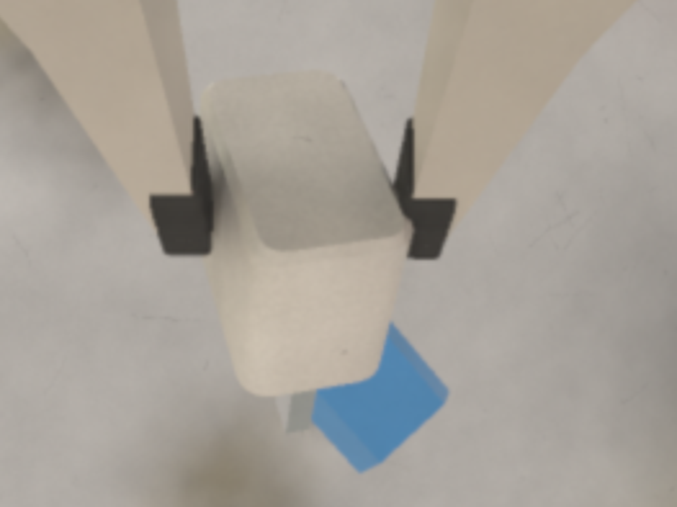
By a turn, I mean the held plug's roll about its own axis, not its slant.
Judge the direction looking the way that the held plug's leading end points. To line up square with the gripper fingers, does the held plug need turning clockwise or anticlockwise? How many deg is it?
16.5° clockwise
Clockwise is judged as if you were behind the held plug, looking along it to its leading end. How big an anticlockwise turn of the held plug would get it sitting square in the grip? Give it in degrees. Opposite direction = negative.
-16.5
